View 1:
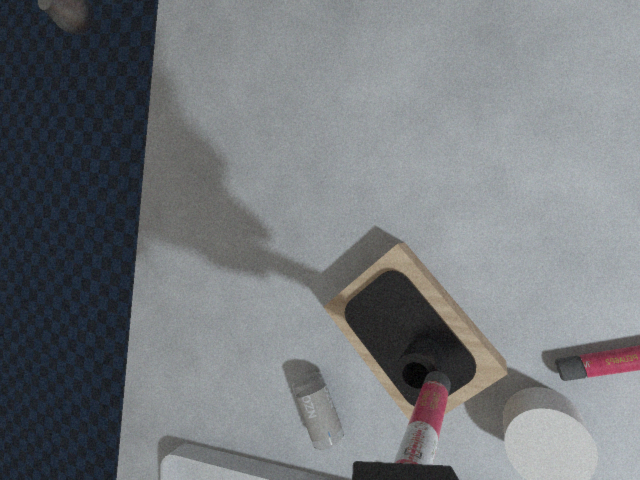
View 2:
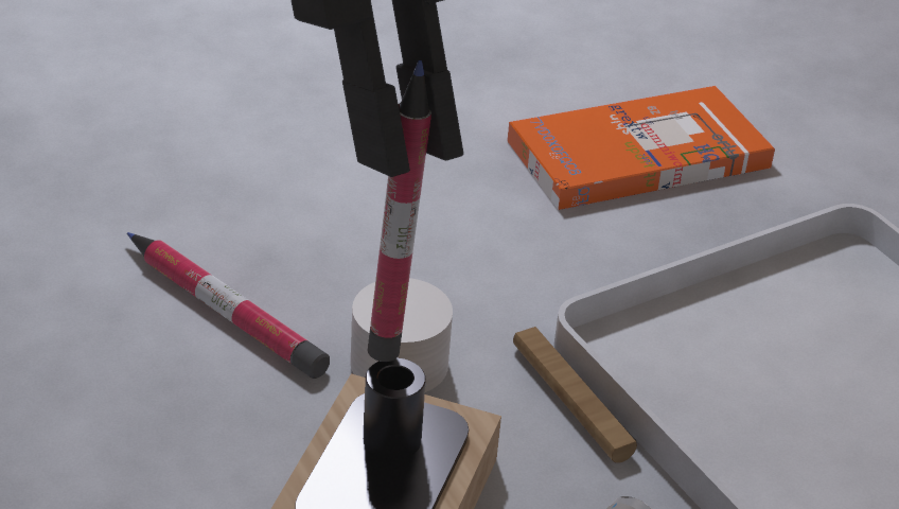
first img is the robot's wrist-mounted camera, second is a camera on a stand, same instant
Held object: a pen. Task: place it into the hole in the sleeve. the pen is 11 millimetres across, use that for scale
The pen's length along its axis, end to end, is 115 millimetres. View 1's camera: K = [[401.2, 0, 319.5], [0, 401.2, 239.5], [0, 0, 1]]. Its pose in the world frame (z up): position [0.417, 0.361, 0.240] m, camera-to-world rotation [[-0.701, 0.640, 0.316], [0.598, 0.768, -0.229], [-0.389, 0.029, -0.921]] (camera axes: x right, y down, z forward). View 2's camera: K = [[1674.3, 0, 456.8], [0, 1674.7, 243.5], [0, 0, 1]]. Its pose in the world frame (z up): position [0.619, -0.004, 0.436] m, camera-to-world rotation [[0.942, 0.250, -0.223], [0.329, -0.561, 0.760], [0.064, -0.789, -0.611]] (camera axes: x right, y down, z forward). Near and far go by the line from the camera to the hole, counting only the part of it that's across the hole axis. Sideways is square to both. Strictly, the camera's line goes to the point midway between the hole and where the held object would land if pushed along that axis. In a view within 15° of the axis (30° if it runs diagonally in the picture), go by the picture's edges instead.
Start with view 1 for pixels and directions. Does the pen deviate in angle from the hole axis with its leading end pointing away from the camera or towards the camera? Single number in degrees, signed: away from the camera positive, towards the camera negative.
-4
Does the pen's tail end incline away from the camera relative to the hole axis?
yes
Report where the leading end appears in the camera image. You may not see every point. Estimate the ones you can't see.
[437, 382]
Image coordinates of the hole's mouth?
[415, 375]
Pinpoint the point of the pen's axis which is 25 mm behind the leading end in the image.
[429, 409]
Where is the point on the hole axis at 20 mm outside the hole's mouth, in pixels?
[407, 392]
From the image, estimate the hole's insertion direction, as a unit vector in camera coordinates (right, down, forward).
[0.39, -0.03, 0.92]
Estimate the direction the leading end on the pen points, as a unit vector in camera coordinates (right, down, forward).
[0.39, -0.09, 0.91]
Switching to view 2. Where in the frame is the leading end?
[383, 353]
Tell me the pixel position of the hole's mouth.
[395, 377]
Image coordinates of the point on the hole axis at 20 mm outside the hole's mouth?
[398, 332]
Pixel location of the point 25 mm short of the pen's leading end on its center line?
[390, 295]
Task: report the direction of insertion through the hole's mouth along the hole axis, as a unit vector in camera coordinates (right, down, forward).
[-0.06, 0.79, 0.61]
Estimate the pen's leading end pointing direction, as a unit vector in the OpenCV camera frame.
[-0.12, 0.80, 0.59]
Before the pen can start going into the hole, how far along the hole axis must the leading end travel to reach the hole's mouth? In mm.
2 mm
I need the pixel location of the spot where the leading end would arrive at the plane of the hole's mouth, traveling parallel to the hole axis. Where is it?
[382, 358]
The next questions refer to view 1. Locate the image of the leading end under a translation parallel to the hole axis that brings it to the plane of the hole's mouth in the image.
[438, 380]
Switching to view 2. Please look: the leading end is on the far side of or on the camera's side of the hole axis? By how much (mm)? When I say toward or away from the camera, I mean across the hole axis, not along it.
9 mm to the far side
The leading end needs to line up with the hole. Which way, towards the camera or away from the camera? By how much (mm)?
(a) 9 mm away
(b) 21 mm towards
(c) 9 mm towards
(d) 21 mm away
c
